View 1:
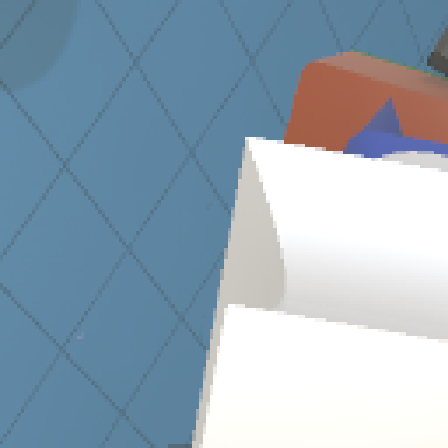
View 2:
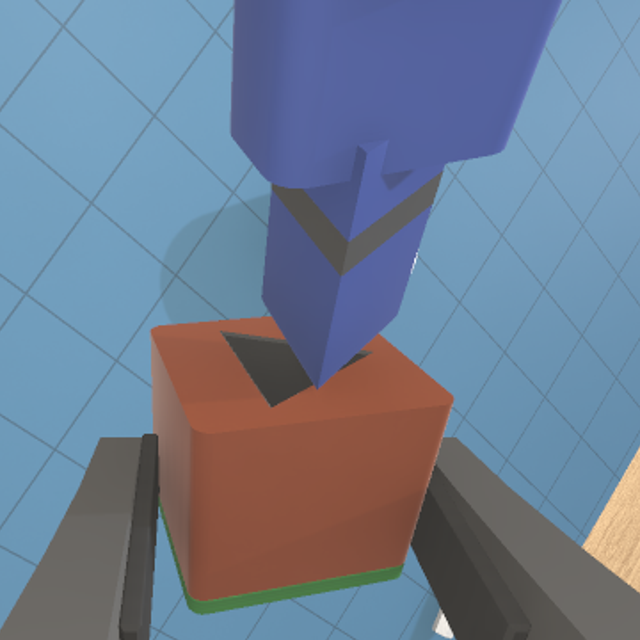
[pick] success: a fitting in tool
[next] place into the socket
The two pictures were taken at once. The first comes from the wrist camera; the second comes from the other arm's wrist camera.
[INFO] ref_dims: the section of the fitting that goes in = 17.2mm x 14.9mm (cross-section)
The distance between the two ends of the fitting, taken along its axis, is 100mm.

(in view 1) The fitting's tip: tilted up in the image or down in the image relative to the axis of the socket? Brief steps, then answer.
Tip at [373, 168]
50 mm back along its center line: [404, 330]
If it were straight, that would be at [282, 244]
The difference has a component of 83.6 px down in the image
At about 10.2 px/mm, that's 83.6 / 10.2 = 8.2 mm
Its tail end leans asin(8.2 / 50) = 9° that way, so its tip points up in the image
Answer: Up
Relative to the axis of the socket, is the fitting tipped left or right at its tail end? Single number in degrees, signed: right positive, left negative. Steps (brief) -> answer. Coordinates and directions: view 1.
Tip at [373, 168]
50 mm back along its center line: [404, 330]
If it were straight, that would be at [282, 244]
The difference has a component of 120.5 px right
At about 10.26 px/mm, that's 120.5 / 10.26 = 11.7 mm
Its tail end leans asin(11.7 / 50) = 14° that way, so its tip points left
Answer: 14
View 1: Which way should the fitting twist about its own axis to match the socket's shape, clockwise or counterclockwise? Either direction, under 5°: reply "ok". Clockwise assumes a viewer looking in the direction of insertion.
ok
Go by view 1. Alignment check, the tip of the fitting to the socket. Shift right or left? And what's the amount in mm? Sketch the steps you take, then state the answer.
Tip at [373, 168], socket at [368, 198]
Gap along the axis ≈ 2.8 mm
Pushed straight in, it lands at [376, 165]
Its miss has a component of 7.3 px right
Scale that way ≈ 7.25 px/mm
Offset = 7.3 / 7.25 = 1.0 mm
Answer: 1.0 mm left
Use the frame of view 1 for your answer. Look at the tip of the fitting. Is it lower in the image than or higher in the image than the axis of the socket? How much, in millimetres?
4.4 mm higher
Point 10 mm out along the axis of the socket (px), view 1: [354, 211]
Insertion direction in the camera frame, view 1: [0.27, -0.36, 0.89]
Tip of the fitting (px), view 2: [324, 335]
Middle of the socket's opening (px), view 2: [287, 360]
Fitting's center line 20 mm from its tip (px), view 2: [355, 180]
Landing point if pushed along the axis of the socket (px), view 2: [320, 356]
